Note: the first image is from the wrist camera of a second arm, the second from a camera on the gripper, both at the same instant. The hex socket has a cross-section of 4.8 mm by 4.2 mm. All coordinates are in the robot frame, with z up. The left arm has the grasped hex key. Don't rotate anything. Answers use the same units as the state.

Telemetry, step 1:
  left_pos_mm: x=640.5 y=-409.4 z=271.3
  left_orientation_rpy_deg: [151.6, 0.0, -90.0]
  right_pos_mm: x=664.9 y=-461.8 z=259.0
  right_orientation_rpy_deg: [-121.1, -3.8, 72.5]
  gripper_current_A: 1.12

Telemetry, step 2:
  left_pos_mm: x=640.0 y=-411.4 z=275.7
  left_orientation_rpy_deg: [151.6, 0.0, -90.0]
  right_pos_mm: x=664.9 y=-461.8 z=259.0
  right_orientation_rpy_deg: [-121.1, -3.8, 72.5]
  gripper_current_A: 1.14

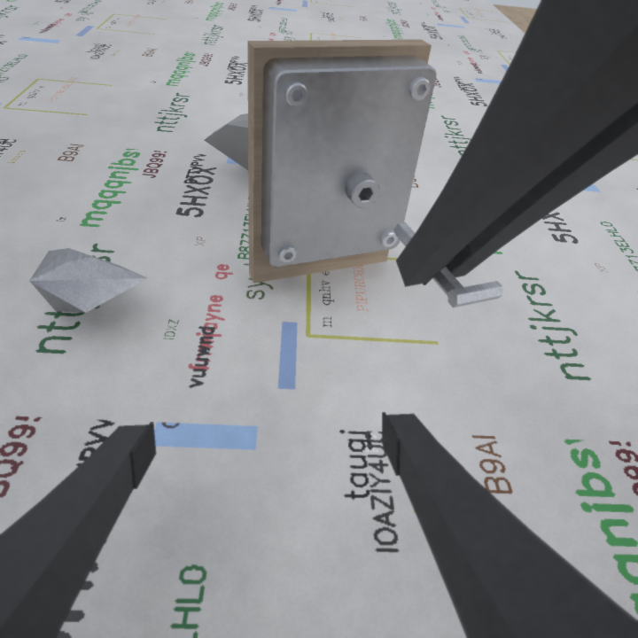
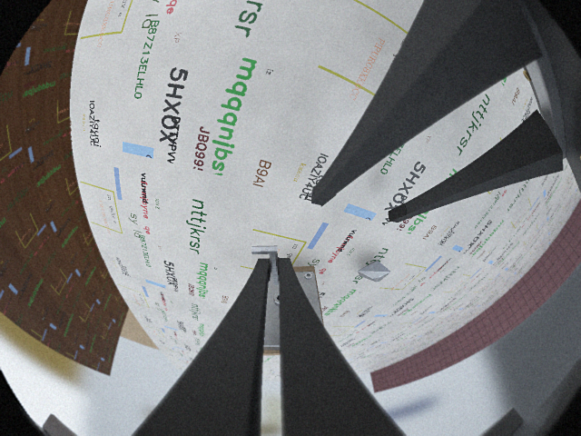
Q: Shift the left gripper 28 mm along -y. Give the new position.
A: x=640.0 y=-439.4 z=275.7
